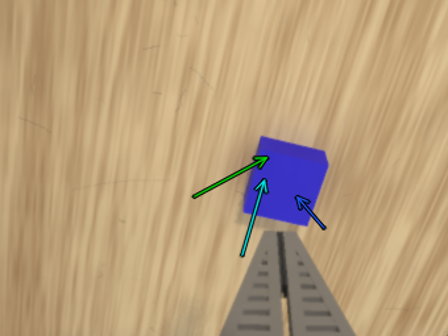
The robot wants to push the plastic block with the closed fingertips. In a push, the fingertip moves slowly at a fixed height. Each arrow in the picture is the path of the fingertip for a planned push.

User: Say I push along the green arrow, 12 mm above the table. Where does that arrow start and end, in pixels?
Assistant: From (194, 196) to (266, 157)

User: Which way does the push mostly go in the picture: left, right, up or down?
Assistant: right

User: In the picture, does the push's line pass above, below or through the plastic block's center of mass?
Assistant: Above it

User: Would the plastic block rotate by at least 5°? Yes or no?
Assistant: Yes
